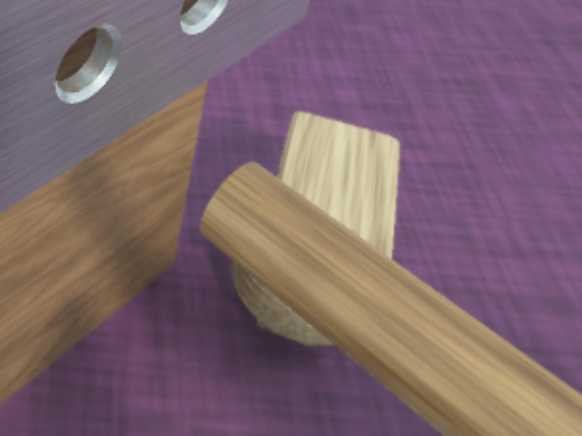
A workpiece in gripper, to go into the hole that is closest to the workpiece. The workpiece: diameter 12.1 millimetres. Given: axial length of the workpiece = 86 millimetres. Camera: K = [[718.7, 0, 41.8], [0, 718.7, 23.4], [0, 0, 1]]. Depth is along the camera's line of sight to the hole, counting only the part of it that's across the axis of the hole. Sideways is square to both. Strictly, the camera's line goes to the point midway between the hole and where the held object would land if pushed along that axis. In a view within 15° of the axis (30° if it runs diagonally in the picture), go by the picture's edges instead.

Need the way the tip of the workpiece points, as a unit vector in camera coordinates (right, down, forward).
[-0.64, -0.46, 0.62]

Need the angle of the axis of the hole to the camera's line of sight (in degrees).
57 deg

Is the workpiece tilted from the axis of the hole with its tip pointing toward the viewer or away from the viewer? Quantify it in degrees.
0 deg

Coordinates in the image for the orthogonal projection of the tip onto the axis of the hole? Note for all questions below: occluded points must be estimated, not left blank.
(246, 180)

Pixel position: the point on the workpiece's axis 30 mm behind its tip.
(451, 369)

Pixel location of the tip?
(230, 199)

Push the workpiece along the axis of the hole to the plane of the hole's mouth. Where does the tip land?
(75, 80)

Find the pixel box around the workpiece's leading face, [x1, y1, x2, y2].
[200, 162, 258, 236]

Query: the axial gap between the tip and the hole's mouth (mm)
31.2 mm

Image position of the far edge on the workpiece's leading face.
(242, 207)

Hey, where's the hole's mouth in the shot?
(89, 64)
